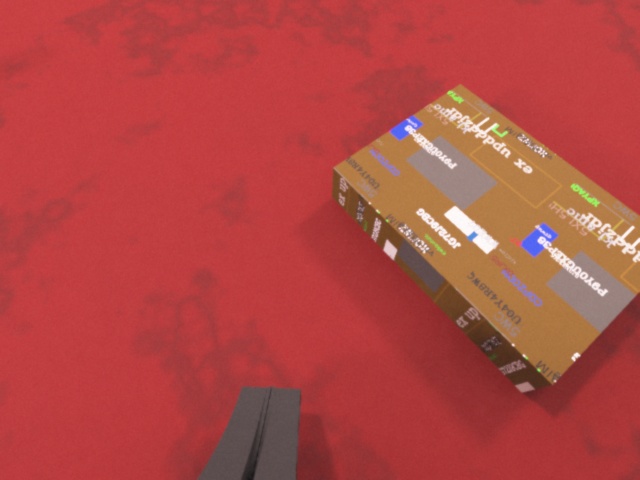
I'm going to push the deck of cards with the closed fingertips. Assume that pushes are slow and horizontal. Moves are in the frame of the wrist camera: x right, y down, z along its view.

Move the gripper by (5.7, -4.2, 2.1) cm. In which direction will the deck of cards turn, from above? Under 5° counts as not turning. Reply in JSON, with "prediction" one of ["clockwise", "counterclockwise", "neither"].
{"prediction": "neither"}

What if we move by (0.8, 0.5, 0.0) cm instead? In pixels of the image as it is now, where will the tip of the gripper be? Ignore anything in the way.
(299, 413)
